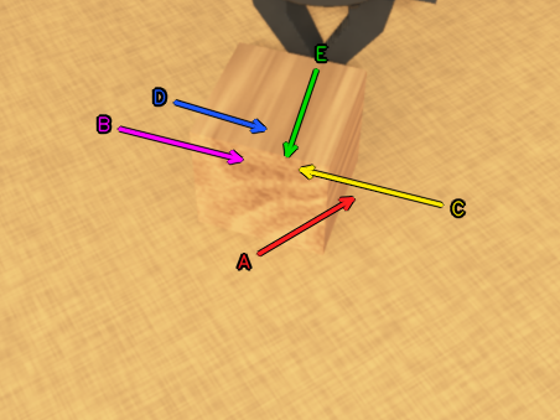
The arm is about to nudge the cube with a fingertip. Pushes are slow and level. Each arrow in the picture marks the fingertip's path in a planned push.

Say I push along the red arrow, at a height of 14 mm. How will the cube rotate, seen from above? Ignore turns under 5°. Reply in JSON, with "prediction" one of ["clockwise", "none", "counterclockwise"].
{"prediction": "counterclockwise"}
